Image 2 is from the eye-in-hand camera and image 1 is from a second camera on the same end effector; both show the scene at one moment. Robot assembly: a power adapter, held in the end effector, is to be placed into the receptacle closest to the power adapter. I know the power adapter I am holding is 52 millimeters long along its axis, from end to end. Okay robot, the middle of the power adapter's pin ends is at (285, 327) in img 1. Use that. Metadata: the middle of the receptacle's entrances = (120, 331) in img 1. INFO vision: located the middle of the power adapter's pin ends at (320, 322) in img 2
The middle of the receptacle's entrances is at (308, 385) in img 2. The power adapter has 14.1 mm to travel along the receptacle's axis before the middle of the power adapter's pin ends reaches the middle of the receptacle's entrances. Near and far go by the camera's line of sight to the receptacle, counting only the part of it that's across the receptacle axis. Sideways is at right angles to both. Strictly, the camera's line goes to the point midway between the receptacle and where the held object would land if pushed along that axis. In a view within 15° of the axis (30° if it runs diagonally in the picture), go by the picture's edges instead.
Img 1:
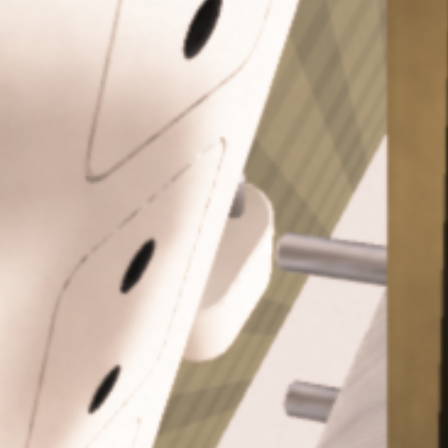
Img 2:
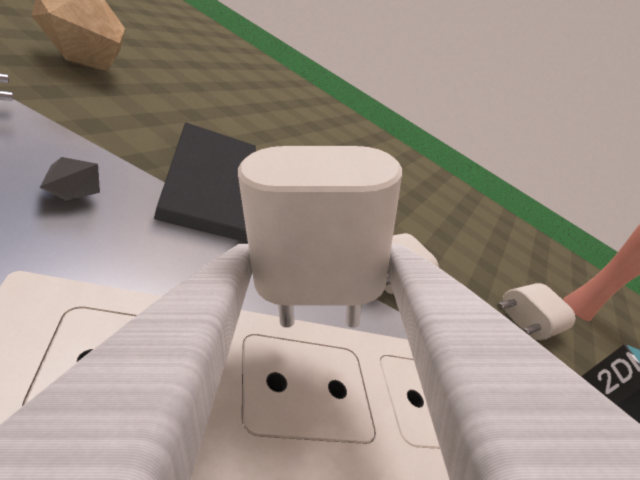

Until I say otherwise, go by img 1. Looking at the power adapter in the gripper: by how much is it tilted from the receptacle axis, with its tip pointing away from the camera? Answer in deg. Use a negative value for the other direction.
17
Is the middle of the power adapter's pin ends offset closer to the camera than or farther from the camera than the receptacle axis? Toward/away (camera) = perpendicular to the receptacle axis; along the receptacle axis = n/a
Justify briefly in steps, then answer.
Img 1: tip at (285, 327), receptacle at (120, 331)
Img 2: tip at (320, 322), receptacle at (308, 385)
Let g be the gap along the axis, d the offset away from img 1's camera, and s the offset downward in img 1
s ≈ -8.7 mm
In img 1 it looks 15.5 mm out along the axis: 0.97 g + 0.25 d + 0.01 s = 15.5
In img 2 it looks 15.8 mm out along the axis: 0.64 g + 0.76 d - 0.11 s = 15.8
Solving: g = 14.1 mm, d = 7.7 mm
=> Farther
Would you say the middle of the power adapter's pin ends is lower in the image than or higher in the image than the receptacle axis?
Higher
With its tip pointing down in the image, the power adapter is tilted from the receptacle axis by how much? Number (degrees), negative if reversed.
16
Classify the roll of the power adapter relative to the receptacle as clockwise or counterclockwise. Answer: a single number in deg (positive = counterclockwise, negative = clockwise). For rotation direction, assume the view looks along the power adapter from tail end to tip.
-8
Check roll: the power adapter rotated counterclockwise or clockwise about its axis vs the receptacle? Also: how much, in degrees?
Clockwise, 8°
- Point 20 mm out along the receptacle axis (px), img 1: (288, 419)
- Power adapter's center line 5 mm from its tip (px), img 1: (326, 333)
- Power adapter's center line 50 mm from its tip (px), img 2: (320, 171)
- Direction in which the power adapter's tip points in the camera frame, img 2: [0.00, 0.77, 0.64]
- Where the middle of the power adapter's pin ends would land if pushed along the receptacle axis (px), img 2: (301, 351)
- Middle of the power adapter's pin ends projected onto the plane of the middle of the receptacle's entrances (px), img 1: (176, 269)
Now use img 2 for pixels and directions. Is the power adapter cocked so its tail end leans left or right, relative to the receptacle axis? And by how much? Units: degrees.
Left, 19°
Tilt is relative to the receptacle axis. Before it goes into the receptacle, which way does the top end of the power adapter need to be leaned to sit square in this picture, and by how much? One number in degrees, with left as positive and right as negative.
-19°
